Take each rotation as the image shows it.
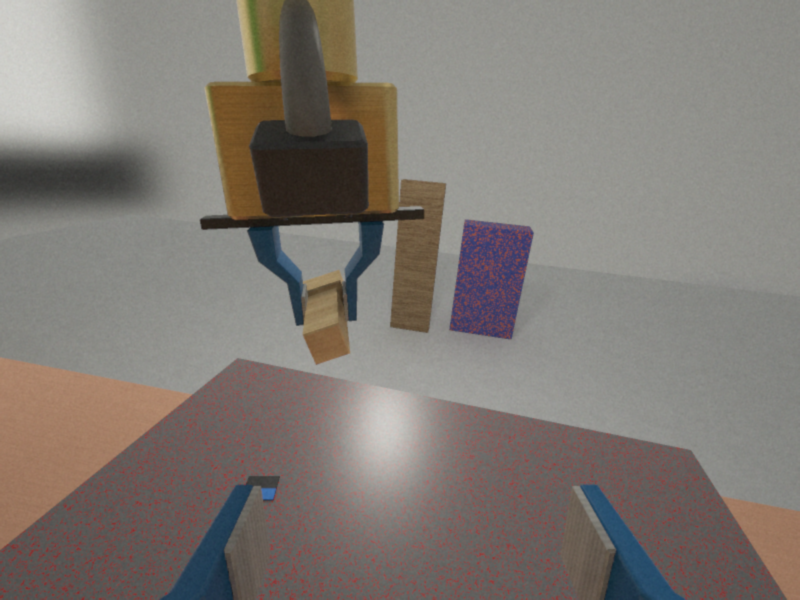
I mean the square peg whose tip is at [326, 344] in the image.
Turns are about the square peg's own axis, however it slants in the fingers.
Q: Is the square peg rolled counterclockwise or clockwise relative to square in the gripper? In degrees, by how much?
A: Counterclockwise, 15°
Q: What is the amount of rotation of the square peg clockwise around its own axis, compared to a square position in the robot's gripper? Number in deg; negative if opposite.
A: -15
